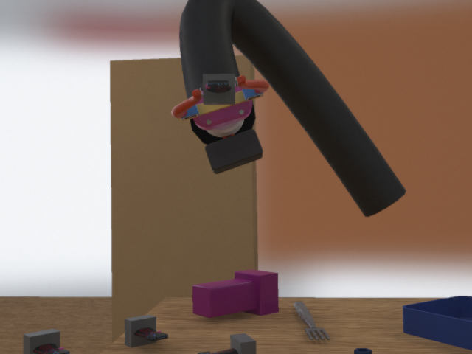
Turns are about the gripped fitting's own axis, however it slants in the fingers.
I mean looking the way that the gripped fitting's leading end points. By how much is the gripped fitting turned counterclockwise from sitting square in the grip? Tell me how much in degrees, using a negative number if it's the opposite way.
16

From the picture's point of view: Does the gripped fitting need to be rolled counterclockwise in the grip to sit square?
Yes

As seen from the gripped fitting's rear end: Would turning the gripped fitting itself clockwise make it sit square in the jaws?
Yes
